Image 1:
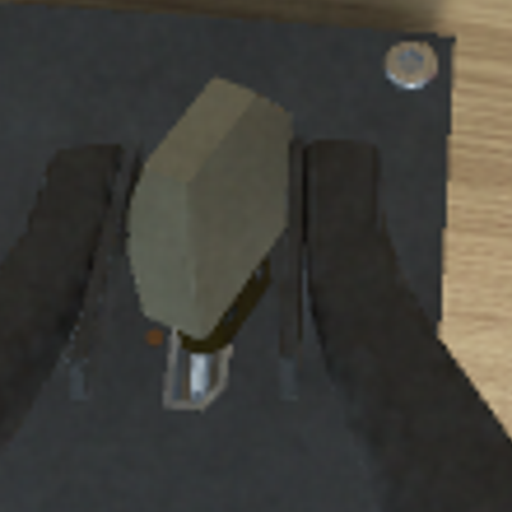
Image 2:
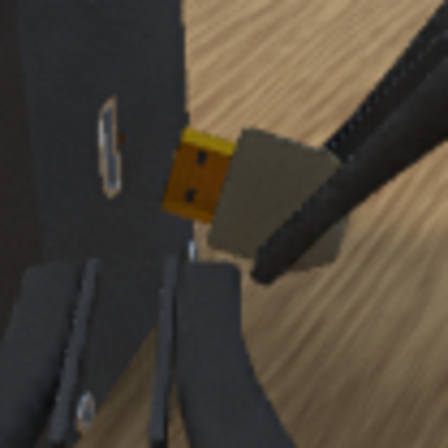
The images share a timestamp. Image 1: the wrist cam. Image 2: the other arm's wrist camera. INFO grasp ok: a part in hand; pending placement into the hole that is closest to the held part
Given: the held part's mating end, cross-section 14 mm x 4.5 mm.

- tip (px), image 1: (231, 309)
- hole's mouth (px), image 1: (200, 341)
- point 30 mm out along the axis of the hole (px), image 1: (181, 246)
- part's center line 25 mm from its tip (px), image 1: (206, 160)
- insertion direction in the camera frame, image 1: [-0.01, 0.41, 0.91]
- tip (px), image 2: (172, 168)
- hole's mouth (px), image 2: (108, 151)
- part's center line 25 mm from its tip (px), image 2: (319, 215)
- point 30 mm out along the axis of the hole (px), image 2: (281, 168)
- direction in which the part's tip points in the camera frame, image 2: [-0.95, -0.31, 0.06]
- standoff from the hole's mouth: 13 mm
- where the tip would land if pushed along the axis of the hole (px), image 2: (99, 160)
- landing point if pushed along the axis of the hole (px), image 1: (236, 345)
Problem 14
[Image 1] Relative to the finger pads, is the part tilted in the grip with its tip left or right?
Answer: right
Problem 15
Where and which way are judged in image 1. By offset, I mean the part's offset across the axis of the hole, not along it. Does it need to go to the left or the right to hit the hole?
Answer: left
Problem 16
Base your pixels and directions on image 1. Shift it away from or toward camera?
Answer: Away
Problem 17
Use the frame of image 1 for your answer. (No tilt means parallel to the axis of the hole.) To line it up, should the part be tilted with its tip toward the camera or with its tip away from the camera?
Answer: Tilt it 16° with its tip away from the camera.
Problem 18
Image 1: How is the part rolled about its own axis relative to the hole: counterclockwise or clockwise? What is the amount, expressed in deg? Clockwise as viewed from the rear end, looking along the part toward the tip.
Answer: clockwise, 24°
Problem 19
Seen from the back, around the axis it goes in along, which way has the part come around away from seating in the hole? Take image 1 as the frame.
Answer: Clockwise
